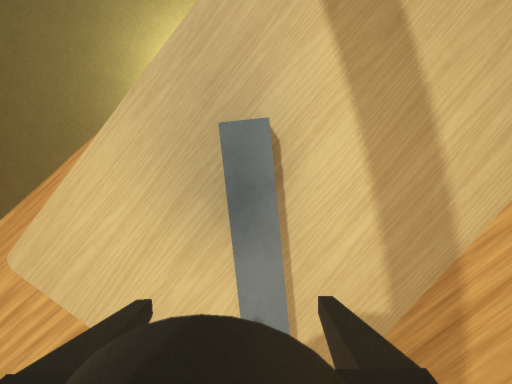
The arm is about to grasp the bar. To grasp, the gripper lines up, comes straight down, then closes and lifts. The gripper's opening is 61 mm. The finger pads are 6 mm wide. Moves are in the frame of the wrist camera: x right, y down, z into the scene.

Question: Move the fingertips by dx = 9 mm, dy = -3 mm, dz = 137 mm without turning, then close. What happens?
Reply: It's held firmly, and lifts cleanly.

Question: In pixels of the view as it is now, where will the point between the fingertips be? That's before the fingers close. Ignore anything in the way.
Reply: (257, 239)

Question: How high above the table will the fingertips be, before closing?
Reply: 15 mm

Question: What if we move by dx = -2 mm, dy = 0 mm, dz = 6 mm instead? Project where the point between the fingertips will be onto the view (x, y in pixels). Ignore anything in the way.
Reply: (229, 299)

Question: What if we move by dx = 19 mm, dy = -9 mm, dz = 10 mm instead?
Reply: (285, 274)
